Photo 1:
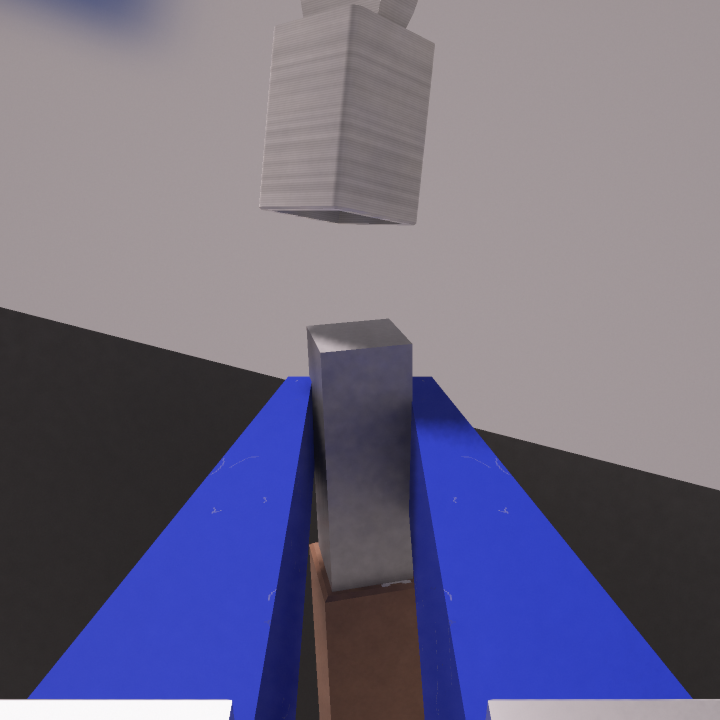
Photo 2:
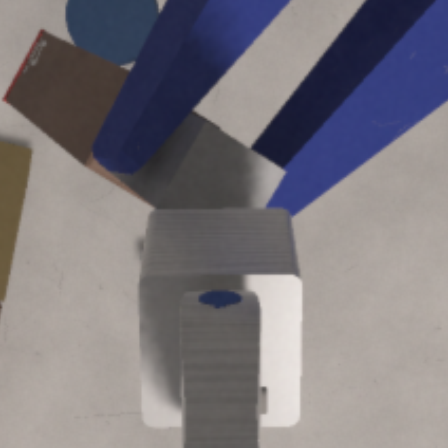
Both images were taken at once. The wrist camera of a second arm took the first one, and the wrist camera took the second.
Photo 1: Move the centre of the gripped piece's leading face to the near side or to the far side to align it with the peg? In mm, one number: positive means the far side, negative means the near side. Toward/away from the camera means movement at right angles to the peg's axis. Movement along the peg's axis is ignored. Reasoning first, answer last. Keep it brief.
Photo 1: leading end at (337, 217), peg at (357, 334)
Photo 2: leading end at (220, 277), peg at (221, 189)
Let g be the gap along the axis, d the offset away from photo 1's camera, and s the offset to the right in photo 1
s ≈ -2.1 mm
In photo 1 it looks 16.3 mm out along the axis: 0.95 g + 0.3 d = 16.3
In photo 2 it looks 8.4 mm across the axis (down is positive): 0.98 d - 0.18 s = 8.4
Solving: g = 14.6 mm, d = 8.2 mm
So: -8.2

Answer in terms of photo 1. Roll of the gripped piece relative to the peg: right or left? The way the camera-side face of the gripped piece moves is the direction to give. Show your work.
Across its leading end, its midline runs from (293, 208) to (377, 225)
Matched to the peg, that would run from (279, 210) to (394, 224)
So it's rolled about 33° right
So: right

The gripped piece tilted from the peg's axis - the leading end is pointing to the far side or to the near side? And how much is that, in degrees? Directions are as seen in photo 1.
14 deg to the near side

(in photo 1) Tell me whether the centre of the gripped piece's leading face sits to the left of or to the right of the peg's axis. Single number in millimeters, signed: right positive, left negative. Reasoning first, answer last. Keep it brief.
Leading end at (337, 217), peg at (357, 334)
Gap along the axis ≈ 14.5 mm
Pushed straight on, it lands at (341, 317)
Its miss has a component of 14.7 px left
Scale that way ≈ 7.15 px/mm
Offset = 14.7 / 7.15 = 2.1 mm
So: -2.1

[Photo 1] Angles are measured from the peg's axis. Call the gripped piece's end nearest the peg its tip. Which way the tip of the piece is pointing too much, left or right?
It points too much to the left.

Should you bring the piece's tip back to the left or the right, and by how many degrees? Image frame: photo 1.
The right, 8°
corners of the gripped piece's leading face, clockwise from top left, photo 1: (255, 209), (337, 208), (420, 225), (338, 224)
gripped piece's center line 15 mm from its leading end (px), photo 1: (348, 106)
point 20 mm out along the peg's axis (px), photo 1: (352, 182)
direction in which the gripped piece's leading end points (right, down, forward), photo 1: [-0.10, 0.99, 0.09]
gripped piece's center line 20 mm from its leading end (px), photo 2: (220, 338)
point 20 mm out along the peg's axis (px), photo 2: (269, 220)
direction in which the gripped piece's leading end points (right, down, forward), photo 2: [0.00, -0.47, 0.88]
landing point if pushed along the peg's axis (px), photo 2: (188, 252)

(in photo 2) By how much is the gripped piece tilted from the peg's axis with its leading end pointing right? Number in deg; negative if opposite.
15

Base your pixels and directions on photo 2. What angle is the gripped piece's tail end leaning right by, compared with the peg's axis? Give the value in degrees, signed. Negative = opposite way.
-15
